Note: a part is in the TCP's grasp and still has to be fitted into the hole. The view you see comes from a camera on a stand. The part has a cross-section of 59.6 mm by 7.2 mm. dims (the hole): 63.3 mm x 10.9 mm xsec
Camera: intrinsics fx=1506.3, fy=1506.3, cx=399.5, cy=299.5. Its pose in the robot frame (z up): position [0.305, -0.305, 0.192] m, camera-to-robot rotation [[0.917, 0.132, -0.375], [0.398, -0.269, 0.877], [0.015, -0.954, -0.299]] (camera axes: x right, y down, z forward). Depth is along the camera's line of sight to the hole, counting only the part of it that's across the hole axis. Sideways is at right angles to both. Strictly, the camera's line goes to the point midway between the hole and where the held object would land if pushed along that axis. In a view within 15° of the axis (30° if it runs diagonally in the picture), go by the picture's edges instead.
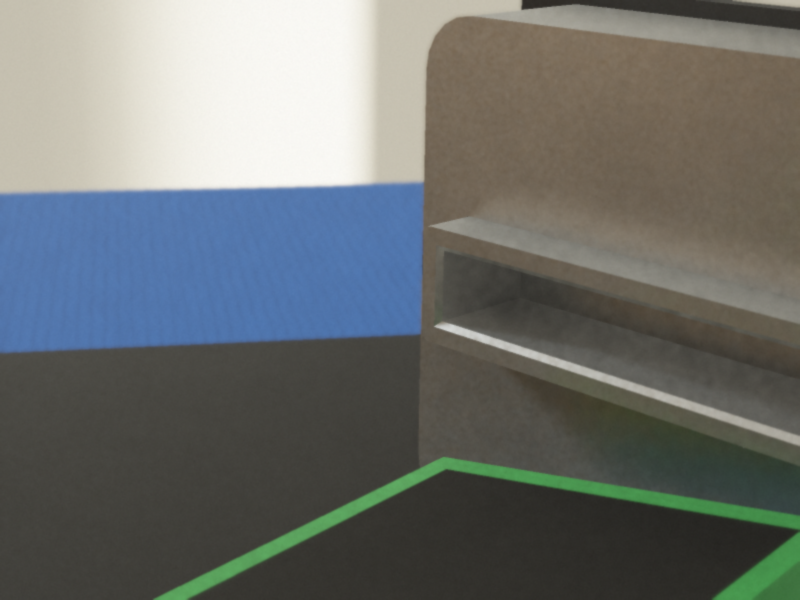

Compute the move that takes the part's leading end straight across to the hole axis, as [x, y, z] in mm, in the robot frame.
[-8.1, 3.3, 20.2]

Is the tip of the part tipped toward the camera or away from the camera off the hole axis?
away

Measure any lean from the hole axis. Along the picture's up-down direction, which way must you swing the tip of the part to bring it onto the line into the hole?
Downward

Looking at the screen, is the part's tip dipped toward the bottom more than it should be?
No

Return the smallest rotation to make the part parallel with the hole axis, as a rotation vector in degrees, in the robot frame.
[0, 0, -6]

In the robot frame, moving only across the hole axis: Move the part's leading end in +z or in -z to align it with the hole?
+z

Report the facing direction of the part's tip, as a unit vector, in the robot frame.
[0.27, 0.96, 0.00]

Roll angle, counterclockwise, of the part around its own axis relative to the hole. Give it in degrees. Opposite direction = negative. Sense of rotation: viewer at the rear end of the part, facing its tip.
8.0

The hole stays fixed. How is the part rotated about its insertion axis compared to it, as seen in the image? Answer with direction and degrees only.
counterclockwise 8.0 degrees

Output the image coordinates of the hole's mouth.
(611, 339)

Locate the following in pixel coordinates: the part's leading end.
(630, 510)

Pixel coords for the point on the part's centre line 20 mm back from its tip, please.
(544, 564)

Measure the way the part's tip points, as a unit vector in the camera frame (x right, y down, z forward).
[0.63, -0.22, 0.74]

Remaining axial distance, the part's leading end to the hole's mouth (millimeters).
5.4 mm

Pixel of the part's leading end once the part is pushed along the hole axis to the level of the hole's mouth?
(655, 498)

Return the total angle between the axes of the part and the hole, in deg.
6.2
